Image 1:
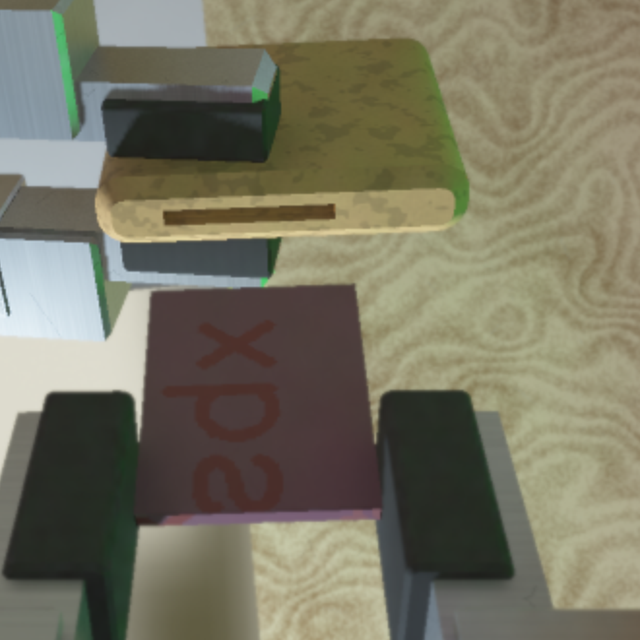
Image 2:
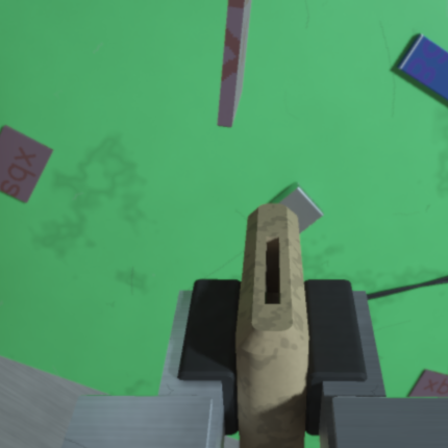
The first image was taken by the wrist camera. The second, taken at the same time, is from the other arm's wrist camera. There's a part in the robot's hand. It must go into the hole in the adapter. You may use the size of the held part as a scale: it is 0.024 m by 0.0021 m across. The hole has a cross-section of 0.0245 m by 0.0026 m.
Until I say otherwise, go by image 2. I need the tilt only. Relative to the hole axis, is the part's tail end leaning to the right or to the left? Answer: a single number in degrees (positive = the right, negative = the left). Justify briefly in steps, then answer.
Leading end at [230, 107]
10 mm back along its center line: [237, 40]
If it were straight, that would be at [228, 39]
The difference has a component of 8.6 px to the right
At about 6.76 px/mm, that's 8.6 / 6.76 = 1.3 mm
Its tail end leans asin(1.3 / 10) = 7° that way, so its leading end points to the left
Answer: 7
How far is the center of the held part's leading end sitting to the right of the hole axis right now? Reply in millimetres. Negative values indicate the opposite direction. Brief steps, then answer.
Leading end at [230, 107], hole at [272, 266]
Gap along the axis ≈ 27.9 mm
Pushed straight in, it lands at [235, 264]
Its miss has a component of 37.1 px to the left
Scale that way ≈ 5.66 px/mm
Offset = 37.1 / 5.66 = 6.6 mm
Answer: -6.6
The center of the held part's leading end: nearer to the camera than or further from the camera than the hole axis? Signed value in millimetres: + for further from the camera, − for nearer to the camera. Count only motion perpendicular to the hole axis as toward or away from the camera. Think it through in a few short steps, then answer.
Image 2: leading end at [230, 107], hole at [272, 266]
Image 1: leading end at [252, 292], hole at [249, 215]
Let g be the gap along the axis, d the offset away from image 2's camera, and s the offset to the right in image 2
s ≈ -6.6 mm
In image 2 it looks 24.8 mm out along the axis: 0.88 g + 0.48 d + 0.02 s = 24.8
In image 1 it looks 0.4 mm across the axis (right is positive): 1.0 d + 0.08 s = 0.4
Solving: g = 27.8 mm, d = 0.9 mm
Answer: 0.9
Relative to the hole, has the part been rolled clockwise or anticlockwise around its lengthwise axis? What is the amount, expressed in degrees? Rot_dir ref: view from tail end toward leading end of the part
clockwise, 1°
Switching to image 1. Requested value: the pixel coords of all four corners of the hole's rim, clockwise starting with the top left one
[162, 210], [335, 203], [335, 219], [164, 226]
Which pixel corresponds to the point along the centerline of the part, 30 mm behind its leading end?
[257, 501]
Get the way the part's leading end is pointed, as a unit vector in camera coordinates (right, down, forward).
[-0.01, -0.71, 0.71]
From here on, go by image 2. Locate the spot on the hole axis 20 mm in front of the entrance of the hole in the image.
[273, 157]
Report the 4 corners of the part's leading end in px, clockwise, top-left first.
[229, 90], [241, 92], [231, 128], [216, 126]
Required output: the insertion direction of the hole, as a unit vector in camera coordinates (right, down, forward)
[0.00, 0.89, 0.46]
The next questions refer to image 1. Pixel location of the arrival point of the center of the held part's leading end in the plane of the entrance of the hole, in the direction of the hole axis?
[252, 174]
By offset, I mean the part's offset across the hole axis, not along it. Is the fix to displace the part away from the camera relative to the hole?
Yes
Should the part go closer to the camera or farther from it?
Farther
